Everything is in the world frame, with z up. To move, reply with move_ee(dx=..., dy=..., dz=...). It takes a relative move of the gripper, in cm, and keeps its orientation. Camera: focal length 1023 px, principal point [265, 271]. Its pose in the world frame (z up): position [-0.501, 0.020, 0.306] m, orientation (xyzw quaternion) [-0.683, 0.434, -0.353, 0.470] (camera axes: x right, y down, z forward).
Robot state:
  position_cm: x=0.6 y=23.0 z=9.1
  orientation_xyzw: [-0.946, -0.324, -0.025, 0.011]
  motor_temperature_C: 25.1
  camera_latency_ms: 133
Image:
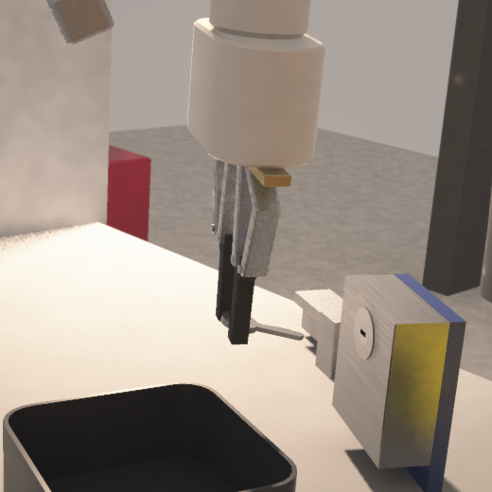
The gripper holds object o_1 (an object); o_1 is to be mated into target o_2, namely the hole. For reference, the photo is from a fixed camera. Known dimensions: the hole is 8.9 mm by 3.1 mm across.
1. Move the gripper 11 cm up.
move_ee(dx=0.0, dy=0.0, dz=11.0)
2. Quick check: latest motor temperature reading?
25.1 C
